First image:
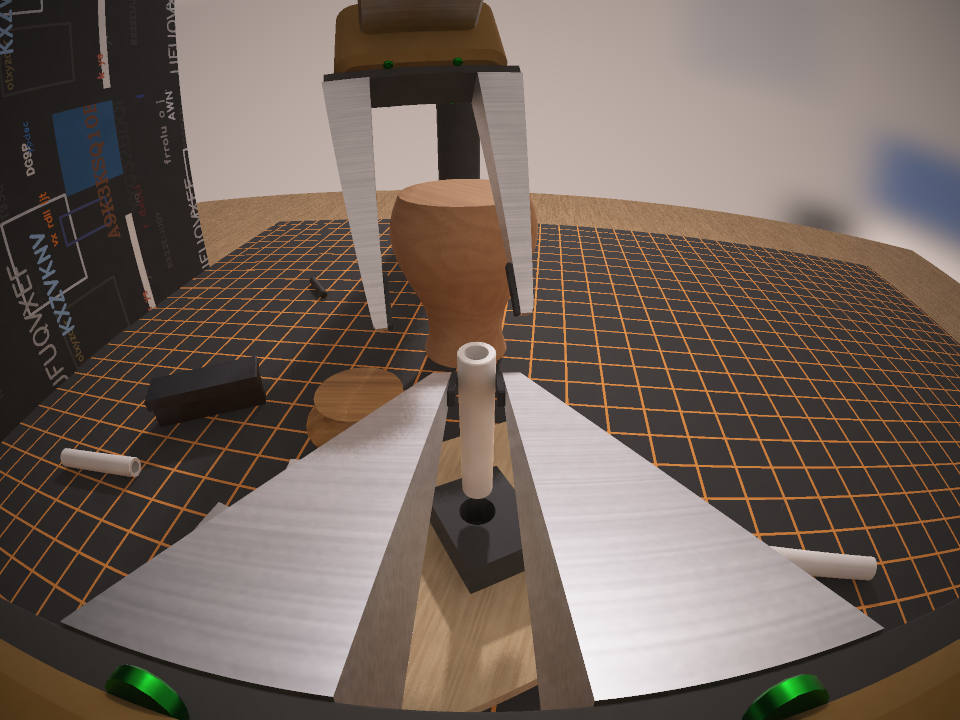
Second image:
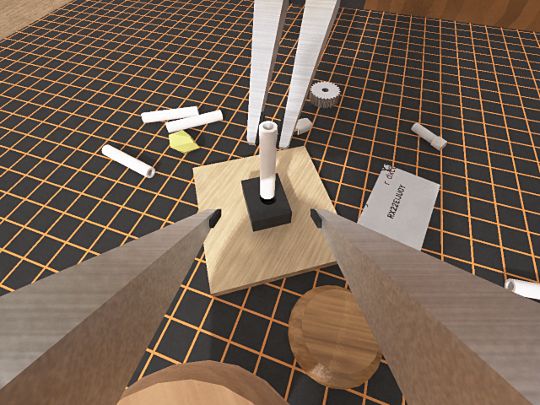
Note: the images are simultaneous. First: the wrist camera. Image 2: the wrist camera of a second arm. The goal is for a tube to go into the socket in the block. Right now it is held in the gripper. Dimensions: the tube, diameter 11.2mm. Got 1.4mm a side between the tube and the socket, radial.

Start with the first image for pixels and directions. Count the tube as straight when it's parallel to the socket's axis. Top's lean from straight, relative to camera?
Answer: 5° toward the camera.
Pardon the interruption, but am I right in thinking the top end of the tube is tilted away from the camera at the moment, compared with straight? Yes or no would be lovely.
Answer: No
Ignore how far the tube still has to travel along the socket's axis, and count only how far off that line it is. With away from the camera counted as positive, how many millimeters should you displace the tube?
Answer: -3.2 mm
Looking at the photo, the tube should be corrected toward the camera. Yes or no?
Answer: Yes
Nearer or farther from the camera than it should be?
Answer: farther
